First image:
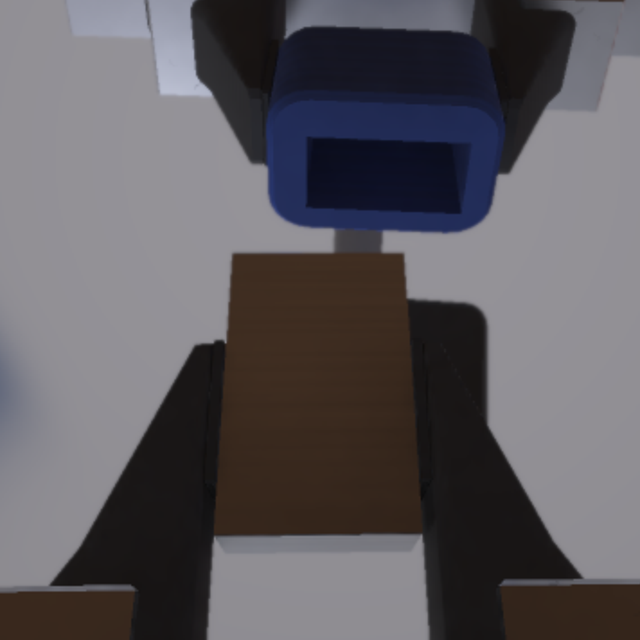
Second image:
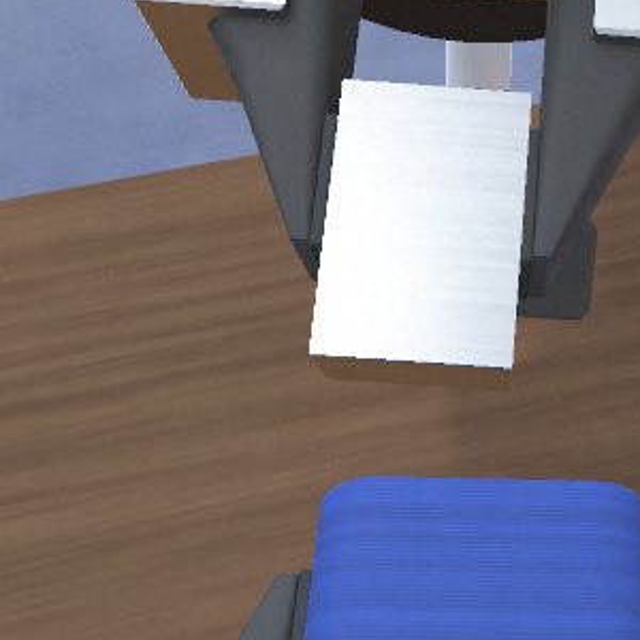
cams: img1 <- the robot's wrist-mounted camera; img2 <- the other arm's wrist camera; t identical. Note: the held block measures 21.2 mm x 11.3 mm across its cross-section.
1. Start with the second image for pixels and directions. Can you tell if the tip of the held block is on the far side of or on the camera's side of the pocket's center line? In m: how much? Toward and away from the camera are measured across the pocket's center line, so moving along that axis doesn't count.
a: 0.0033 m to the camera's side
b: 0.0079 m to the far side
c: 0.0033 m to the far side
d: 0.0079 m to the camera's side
a

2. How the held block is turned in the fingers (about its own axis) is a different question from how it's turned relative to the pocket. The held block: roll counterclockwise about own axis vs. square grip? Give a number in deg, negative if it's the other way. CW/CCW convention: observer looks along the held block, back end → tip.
0

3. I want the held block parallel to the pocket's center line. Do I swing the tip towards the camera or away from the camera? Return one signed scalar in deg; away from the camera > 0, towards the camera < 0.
-20

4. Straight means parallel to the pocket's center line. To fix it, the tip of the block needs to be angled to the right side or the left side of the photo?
It needs to be angled to the right side.

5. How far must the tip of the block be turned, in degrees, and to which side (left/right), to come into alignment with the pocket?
2 degrees, right
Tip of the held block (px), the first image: (318, 272)
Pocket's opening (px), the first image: (386, 176)
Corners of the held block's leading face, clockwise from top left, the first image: (231, 252), (404, 251), (397, 290), (239, 290)
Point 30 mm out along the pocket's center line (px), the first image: (390, 341)
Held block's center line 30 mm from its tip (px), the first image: (318, 523)
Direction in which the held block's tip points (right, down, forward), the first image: [-0.01, -0.83, 0.56]
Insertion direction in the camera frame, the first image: [0.03, -0.60, 0.80]
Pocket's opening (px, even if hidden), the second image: (491, 522)
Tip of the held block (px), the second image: (414, 374)
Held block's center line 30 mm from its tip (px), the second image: (438, 126)
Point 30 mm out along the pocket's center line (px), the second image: (496, 293)
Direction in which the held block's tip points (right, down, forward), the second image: [-0.07, 0.97, -0.24]
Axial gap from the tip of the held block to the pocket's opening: 0.0158 m
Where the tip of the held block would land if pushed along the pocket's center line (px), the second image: (404, 505)
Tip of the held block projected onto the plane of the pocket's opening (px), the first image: (323, 194)

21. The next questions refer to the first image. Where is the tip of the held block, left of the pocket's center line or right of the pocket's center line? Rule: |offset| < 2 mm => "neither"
Left

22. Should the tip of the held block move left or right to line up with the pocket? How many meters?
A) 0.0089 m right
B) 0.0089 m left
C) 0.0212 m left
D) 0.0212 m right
A
